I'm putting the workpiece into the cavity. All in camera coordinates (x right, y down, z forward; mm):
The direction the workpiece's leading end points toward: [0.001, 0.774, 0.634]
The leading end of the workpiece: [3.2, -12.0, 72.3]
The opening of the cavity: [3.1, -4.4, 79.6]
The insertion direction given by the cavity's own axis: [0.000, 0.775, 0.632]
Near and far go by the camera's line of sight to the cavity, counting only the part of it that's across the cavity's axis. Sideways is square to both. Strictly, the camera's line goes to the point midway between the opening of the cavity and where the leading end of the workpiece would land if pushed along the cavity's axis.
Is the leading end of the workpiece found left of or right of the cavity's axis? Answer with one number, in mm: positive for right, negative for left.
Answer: 0.2

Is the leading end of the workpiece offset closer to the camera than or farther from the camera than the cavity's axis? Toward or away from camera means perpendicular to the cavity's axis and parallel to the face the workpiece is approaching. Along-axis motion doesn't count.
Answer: Closer

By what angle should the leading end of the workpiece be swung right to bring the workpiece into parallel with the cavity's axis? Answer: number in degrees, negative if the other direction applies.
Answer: 0.0
